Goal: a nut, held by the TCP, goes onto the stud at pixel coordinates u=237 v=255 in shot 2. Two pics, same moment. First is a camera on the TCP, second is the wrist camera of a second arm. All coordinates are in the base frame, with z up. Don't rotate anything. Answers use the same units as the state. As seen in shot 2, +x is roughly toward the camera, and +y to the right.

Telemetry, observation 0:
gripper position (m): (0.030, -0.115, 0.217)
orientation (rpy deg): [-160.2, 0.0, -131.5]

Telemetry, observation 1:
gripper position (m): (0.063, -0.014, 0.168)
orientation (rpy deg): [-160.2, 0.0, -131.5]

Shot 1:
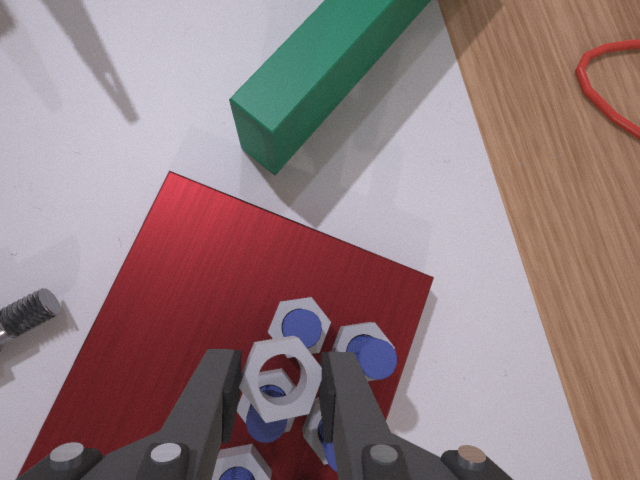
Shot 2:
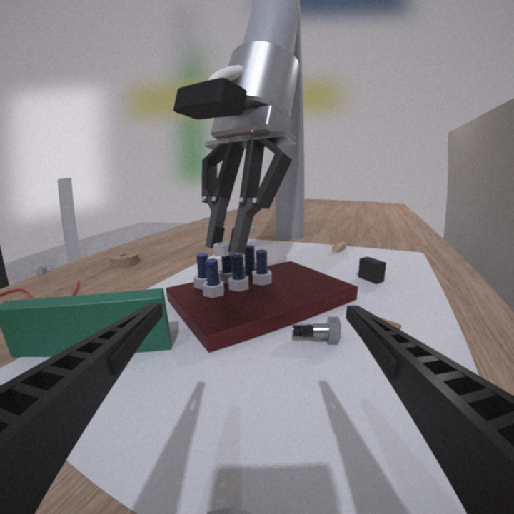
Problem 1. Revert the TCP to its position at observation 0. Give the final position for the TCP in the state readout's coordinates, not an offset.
(0.030, -0.115, 0.217)
